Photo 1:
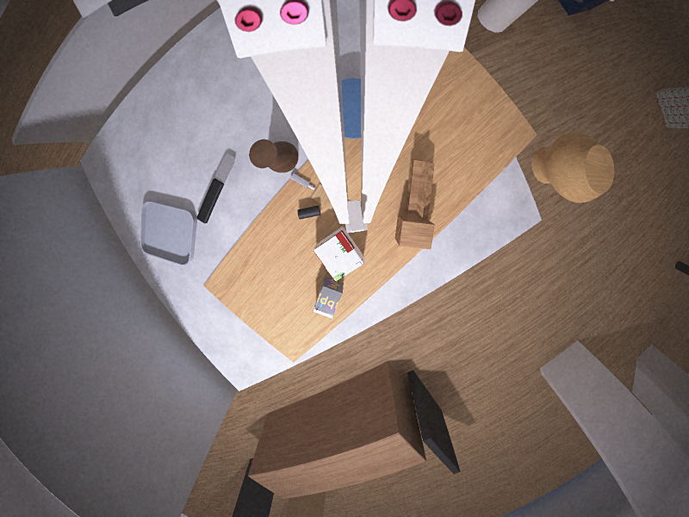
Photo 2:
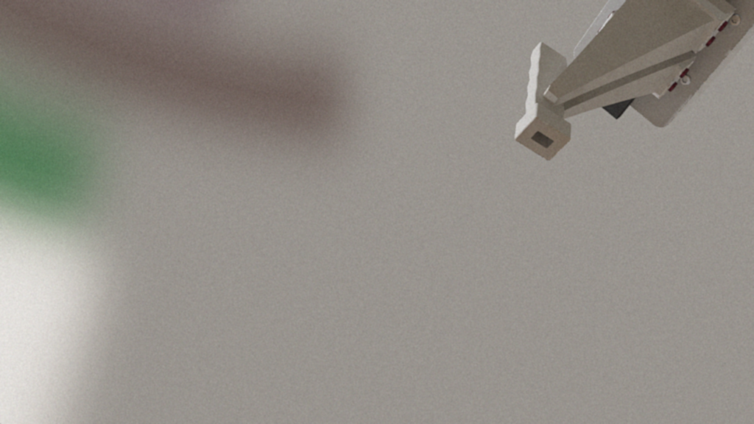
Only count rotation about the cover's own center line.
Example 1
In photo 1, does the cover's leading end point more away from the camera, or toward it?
away
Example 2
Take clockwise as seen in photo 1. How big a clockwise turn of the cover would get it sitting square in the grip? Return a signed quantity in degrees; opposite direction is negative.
+7.2
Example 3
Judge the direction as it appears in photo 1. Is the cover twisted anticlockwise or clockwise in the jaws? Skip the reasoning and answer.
anticlockwise
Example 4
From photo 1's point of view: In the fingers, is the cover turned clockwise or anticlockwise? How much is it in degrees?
anticlockwise, 7.2°
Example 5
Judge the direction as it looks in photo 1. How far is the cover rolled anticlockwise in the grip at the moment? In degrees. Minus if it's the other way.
+7.2
